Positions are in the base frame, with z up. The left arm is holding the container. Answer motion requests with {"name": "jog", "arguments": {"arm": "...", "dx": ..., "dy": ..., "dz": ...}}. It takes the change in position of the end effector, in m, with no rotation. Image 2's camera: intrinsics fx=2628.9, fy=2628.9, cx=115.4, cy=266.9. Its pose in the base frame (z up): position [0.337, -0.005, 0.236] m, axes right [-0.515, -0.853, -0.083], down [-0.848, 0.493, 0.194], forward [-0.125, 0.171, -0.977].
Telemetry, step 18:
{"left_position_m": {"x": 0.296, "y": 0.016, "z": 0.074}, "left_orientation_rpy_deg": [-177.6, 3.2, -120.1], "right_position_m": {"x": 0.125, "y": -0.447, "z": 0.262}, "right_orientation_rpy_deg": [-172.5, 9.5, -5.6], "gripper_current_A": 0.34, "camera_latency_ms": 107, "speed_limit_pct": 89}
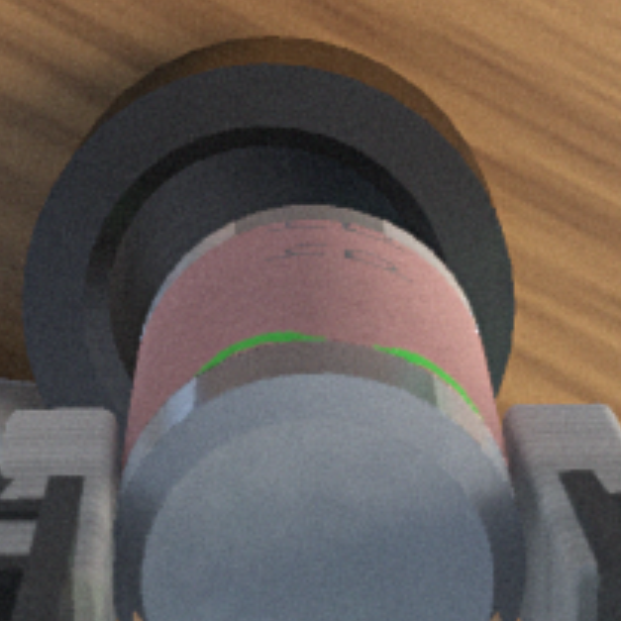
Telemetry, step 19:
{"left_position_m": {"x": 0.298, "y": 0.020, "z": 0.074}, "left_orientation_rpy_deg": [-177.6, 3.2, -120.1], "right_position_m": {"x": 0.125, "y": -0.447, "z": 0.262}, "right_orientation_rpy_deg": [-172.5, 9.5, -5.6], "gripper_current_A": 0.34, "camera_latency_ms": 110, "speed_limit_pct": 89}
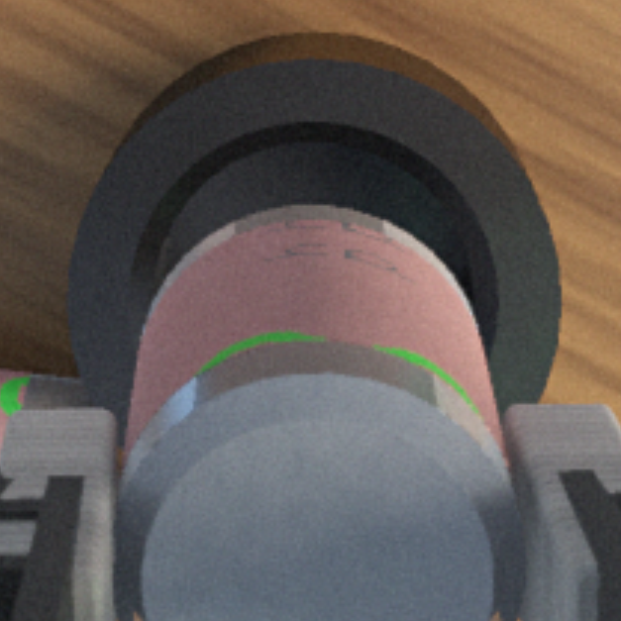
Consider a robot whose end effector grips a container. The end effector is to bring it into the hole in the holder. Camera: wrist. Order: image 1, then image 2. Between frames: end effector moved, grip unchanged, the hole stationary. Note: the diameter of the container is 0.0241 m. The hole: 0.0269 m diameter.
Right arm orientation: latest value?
[-172.5, 9.5, -5.6]

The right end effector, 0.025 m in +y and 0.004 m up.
{"name": "jog", "arguments": {"arm": "right", "dx": 0.000, "dy": 0.025, "dz": 0.004}}
